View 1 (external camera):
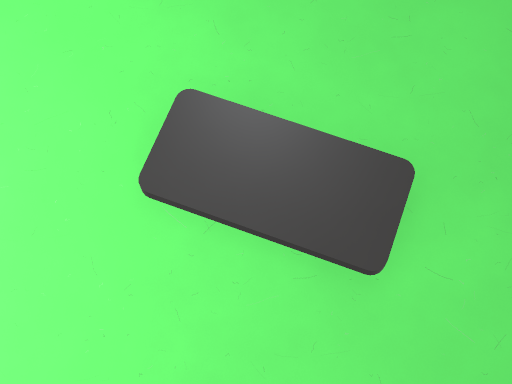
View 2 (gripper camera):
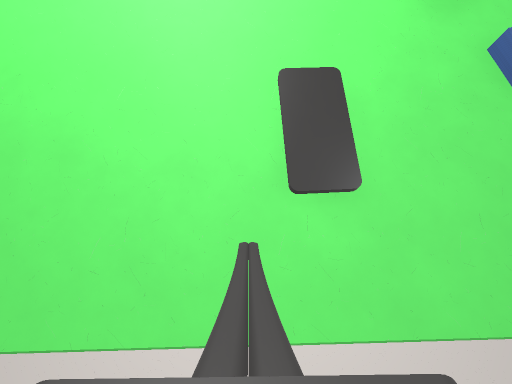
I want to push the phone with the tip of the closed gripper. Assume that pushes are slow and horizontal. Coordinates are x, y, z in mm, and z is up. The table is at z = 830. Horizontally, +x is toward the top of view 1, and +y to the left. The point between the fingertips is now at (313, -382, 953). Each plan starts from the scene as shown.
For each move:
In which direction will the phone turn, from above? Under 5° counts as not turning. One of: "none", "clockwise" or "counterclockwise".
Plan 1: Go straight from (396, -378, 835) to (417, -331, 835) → none
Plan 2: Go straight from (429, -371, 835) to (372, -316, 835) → clockwise
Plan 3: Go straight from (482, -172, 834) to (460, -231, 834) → none
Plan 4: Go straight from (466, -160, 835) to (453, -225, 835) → none
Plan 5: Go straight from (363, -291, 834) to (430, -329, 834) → counterclockwise
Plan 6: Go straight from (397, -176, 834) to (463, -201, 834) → clockwise
